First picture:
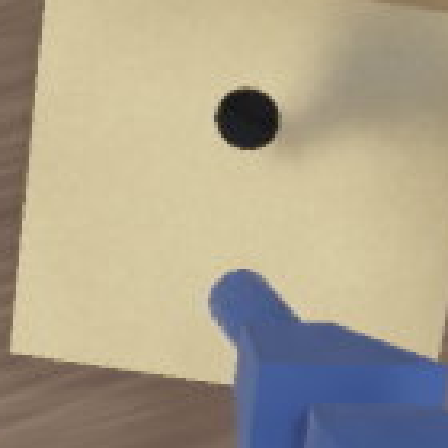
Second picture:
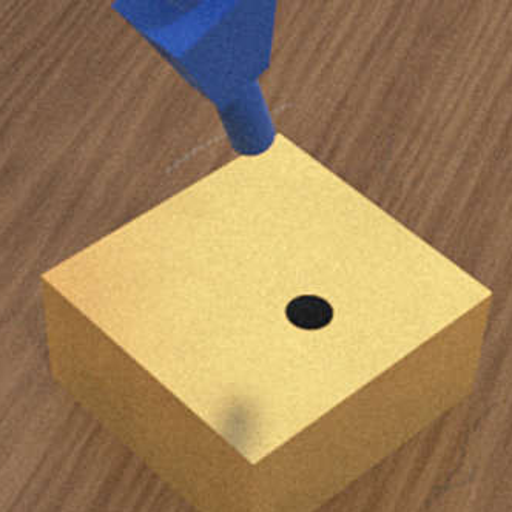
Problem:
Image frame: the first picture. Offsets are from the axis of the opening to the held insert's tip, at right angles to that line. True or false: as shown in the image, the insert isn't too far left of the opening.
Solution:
True
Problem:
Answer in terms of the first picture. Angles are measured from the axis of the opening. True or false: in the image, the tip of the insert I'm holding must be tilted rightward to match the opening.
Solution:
True
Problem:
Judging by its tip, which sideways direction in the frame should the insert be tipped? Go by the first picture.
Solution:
Right
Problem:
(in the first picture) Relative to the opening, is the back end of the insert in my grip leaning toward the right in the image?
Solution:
Yes
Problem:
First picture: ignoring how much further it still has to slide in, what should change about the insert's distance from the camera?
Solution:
make it closer
